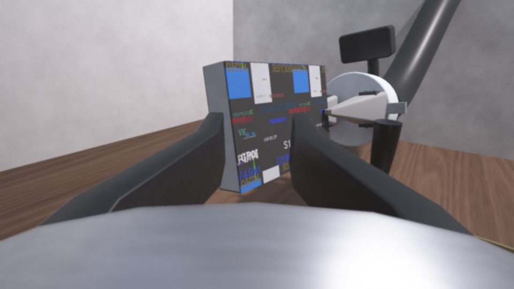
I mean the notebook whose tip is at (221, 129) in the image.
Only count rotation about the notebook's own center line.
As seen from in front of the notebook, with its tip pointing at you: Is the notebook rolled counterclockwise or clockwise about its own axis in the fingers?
Counterclockwise

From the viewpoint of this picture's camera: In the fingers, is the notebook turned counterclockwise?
Yes
